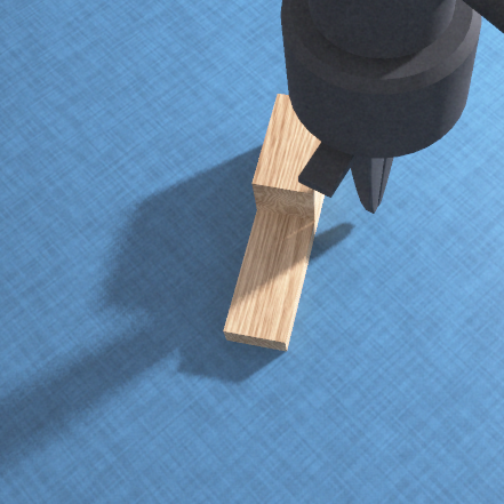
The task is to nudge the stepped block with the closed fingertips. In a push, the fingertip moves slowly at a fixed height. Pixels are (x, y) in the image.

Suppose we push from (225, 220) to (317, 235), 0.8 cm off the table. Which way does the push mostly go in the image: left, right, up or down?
right

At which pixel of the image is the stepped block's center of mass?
(290, 194)

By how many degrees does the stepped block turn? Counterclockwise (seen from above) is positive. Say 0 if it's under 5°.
42
